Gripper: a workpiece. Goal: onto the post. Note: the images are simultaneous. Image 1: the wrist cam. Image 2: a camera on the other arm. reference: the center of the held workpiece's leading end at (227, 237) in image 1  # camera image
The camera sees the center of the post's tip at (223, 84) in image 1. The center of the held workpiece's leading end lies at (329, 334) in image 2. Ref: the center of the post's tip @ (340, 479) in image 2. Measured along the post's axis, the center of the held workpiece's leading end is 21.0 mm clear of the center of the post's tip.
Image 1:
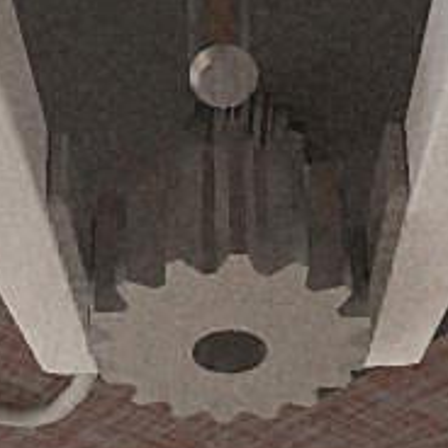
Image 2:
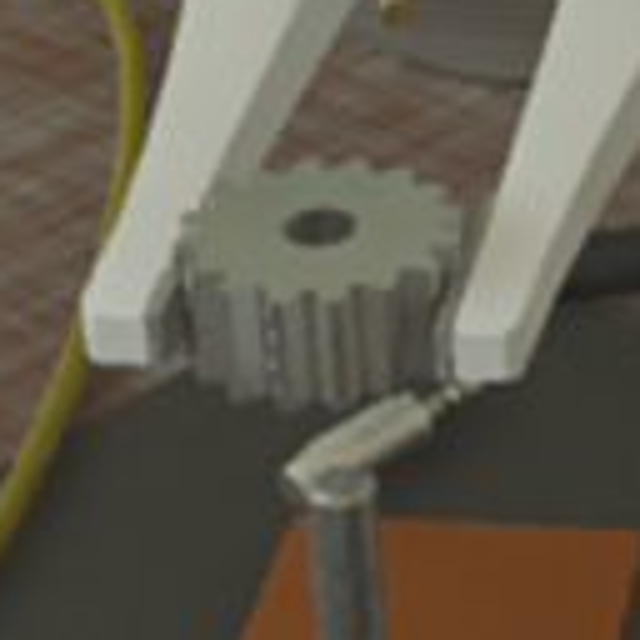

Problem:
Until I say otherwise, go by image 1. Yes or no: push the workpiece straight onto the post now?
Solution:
Yes. It's lined up and straight, so slide it straight on.
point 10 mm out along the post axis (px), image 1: (225, 155)
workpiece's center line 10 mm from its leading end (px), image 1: (228, 315)
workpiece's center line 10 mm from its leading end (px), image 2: (323, 261)
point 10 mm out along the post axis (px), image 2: (334, 411)
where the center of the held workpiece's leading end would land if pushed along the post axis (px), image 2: (340, 479)
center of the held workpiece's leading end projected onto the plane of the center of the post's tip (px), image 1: (224, 84)
